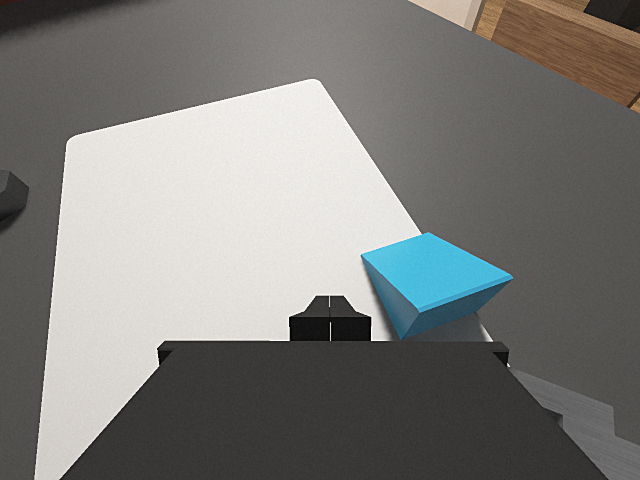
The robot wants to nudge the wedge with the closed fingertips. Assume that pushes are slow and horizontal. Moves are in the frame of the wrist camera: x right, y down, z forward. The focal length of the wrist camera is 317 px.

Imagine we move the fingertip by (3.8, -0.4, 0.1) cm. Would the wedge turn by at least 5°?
Yes

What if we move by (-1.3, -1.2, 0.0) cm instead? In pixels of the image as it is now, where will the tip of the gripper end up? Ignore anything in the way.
(302, 288)

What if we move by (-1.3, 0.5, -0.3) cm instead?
(302, 324)

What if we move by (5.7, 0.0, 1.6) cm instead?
(432, 305)
